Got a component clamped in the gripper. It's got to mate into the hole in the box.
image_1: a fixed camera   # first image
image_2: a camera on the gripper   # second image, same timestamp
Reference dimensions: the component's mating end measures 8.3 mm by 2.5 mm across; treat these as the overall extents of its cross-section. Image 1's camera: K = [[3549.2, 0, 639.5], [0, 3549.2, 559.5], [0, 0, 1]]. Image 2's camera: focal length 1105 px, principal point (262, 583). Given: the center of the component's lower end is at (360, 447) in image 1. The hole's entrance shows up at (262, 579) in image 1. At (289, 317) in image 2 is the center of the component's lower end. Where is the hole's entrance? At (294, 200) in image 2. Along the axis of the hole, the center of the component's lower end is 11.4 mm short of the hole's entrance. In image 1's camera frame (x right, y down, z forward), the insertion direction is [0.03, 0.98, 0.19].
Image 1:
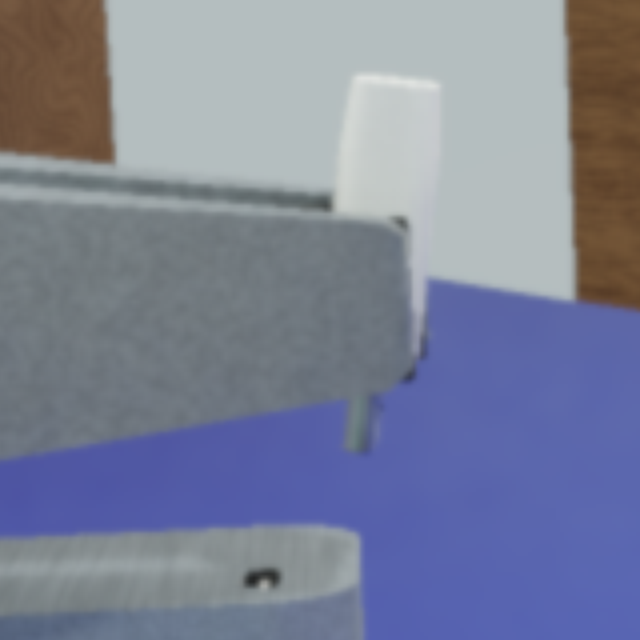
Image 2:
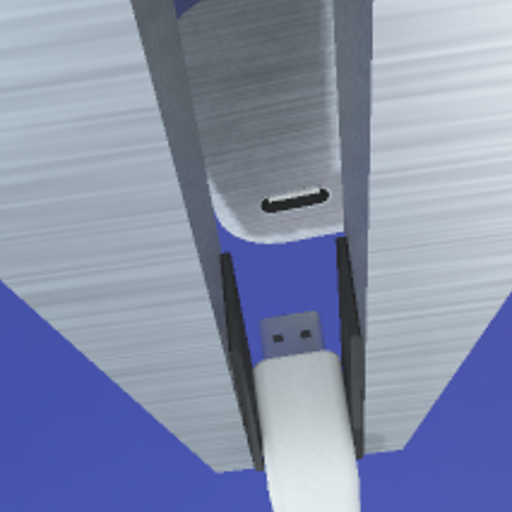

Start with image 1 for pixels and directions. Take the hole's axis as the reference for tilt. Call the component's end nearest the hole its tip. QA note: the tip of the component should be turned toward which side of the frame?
Right
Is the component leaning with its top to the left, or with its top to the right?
Top to the right
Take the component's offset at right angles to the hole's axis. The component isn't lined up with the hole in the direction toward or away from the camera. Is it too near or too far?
Too near
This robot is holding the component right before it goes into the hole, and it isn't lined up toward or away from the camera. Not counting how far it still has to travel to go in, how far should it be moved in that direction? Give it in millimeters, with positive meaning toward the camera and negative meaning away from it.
-3.5 mm
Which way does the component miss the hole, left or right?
right
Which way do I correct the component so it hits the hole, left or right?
left
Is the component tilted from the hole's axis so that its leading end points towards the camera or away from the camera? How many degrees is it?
1 degree towards
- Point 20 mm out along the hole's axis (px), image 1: (250, 344)
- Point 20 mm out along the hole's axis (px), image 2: (311, 331)
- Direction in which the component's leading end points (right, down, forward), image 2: [-0.13, -0.97, 0.21]
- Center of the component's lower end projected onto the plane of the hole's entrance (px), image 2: (280, 246)
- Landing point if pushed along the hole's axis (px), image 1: (367, 581)
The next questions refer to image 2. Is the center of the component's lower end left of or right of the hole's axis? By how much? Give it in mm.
2.6 mm left
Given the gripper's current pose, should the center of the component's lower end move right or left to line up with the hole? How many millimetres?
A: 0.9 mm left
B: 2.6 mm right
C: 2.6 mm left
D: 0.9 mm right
B
